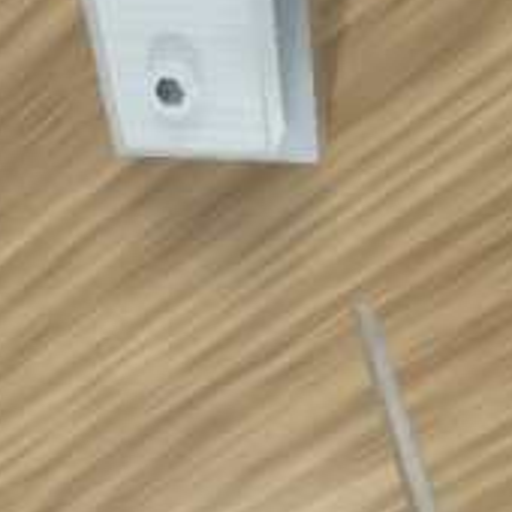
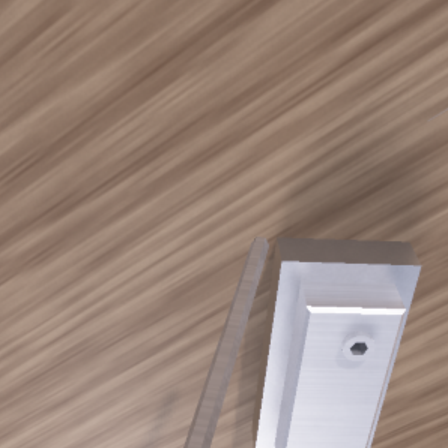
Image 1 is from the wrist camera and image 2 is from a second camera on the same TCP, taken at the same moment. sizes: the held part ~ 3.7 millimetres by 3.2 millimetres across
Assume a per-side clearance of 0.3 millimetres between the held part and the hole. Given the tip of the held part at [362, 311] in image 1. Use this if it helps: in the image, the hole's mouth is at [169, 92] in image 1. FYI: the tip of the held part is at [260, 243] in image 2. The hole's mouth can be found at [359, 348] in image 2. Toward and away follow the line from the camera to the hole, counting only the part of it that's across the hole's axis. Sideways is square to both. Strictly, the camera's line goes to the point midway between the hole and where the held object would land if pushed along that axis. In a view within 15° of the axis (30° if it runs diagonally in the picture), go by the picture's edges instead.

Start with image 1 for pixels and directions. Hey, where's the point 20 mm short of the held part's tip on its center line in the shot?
[382, 376]
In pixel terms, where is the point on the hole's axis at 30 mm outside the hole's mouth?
[108, 170]
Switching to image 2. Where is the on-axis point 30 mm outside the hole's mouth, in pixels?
[385, 435]
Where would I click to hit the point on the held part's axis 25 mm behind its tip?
[239, 311]
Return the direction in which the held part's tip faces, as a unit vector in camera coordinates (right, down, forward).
[0.22, -0.64, 0.74]
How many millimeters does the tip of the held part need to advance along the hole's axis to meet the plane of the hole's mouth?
7.3 mm
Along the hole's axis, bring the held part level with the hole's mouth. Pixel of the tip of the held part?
[257, 226]
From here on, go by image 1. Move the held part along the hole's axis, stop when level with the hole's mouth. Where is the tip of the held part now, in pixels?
[366, 290]
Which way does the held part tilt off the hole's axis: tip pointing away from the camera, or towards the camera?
away
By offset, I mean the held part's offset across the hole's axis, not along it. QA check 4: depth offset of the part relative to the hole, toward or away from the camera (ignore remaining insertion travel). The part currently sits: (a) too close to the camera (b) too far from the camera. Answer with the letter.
b
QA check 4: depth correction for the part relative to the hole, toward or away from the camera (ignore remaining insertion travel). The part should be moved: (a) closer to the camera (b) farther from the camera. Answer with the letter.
a
